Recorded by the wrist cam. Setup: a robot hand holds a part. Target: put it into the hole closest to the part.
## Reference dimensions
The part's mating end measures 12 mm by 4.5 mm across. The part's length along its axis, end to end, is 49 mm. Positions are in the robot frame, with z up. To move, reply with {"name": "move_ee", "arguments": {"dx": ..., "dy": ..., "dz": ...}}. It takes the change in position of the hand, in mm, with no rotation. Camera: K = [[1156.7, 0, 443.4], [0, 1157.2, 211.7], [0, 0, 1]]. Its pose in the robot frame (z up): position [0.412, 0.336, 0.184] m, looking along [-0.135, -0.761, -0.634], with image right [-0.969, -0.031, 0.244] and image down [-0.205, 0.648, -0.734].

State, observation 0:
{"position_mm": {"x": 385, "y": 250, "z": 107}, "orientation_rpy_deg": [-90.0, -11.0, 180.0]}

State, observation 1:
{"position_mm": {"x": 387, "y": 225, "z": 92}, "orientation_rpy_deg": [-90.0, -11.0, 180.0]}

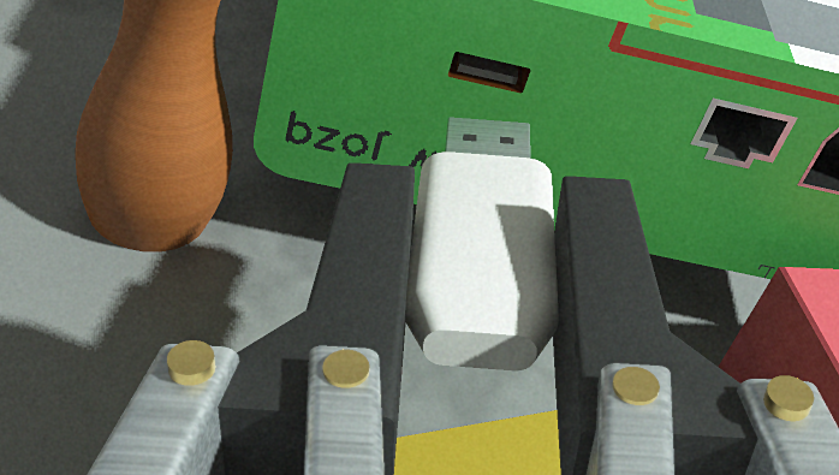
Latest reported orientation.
[-90.0, -11.0, 180.0]
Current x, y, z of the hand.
{"x": 387, "y": 225, "z": 92}
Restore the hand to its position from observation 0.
{"name": "move_ee", "arguments": {"dx": -2, "dy": 25, "dz": 15}}
